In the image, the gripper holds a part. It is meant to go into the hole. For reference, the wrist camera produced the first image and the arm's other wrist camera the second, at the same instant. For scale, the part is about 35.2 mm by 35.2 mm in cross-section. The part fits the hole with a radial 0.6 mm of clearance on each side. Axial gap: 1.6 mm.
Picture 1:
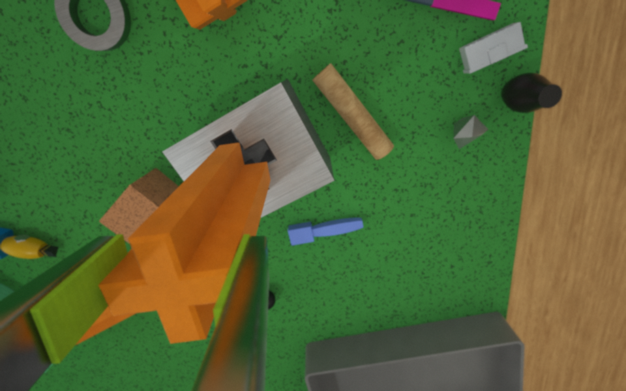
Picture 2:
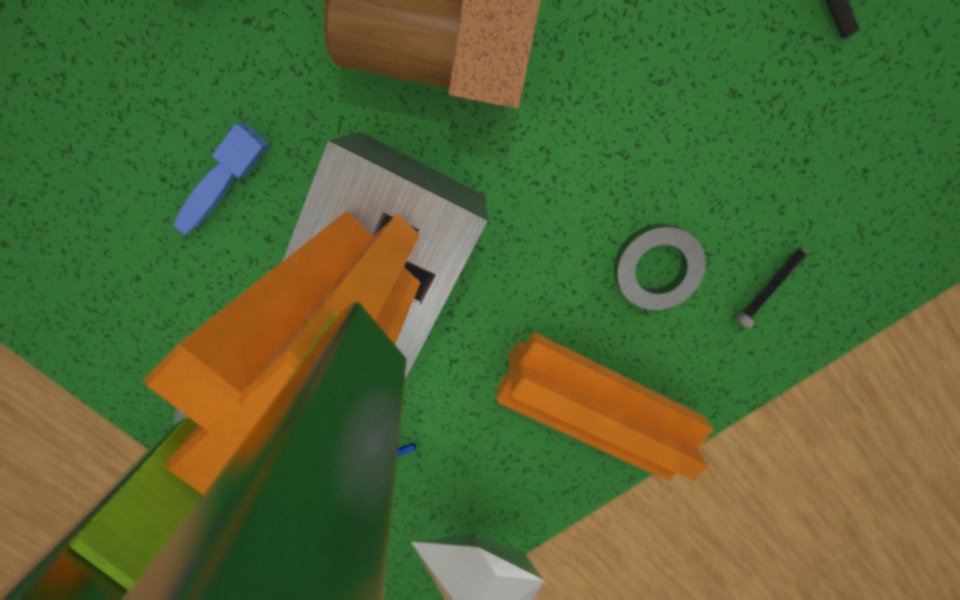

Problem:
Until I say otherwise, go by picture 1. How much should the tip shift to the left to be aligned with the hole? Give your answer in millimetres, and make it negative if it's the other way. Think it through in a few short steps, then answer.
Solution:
Tip at [237, 174], hole at [240, 165]
Gap along the axis ≈ 1.6 mm
Pushed straight in, it lands at [237, 173]
Its miss has a component of 3.4 px to the left
Scale that way ≈ 1.82 px/mm
Offset = 3.4 / 1.82 = 1.9 mm
Answer: -1.9
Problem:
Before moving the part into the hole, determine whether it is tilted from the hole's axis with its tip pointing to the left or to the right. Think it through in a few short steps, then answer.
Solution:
Tip at [237, 174]
50 mm back along its center line: [214, 214]
If it were straight, that would be at [210, 213]
The difference has a component of 3.9 px to the right
At about 2.47 px/mm, that's 3.9 / 2.47 = 1.6 mm
Its tail end leans asin(1.6 / 50) = 2° that way, so its tip points to the left
Answer: left
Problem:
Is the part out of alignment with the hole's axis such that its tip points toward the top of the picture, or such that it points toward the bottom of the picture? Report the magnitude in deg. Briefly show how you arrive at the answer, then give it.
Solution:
Tip at [237, 174]
50 mm back along its center line: [214, 214]
If it were straight, that would be at [210, 213]
The difference has a component of 0.8 px toward the bottom of the picture
At about 2.25 px/mm, that's 0.8 / 2.25 = 0.4 mm
Its tail end leans asin(0.4 / 50) = 0° that way
Answer: 0°
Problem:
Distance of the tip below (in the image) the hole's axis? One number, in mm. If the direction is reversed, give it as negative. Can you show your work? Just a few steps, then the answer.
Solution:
Tip at [237, 174], hole at [240, 165]
Gap along the axis ≈ 1.6 mm
Pushed straight in, it lands at [237, 173]
Its miss has a component of 8.0 px toward the bottom of the picture
Scale that way ≈ 1.75 px/mm
Offset = 8.0 / 1.75 = 4.6 mm
Answer: 4.6
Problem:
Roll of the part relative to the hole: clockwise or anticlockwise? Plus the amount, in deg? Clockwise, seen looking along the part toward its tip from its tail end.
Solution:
21° clockwise
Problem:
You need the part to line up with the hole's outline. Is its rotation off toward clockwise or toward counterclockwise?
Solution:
It's off toward clockwise.
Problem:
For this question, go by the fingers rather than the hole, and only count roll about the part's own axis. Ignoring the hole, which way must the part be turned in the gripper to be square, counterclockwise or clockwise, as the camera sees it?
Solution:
It must be turned clockwise in the gripper.
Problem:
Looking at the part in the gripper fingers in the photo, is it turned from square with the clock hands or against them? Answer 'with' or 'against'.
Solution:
against
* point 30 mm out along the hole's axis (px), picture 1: [227, 184]
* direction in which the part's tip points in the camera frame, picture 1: [-0.03, -0.38, 0.92]
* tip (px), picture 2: [375, 256]
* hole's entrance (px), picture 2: [379, 267]
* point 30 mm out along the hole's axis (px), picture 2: [361, 298]
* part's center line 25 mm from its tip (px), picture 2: [356, 280]
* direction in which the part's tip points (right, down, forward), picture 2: [0.03, -0.39, 0.92]
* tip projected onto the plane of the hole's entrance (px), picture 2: [375, 254]
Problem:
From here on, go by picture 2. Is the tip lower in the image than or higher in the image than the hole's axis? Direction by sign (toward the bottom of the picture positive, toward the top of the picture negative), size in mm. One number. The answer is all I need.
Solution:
-4.9
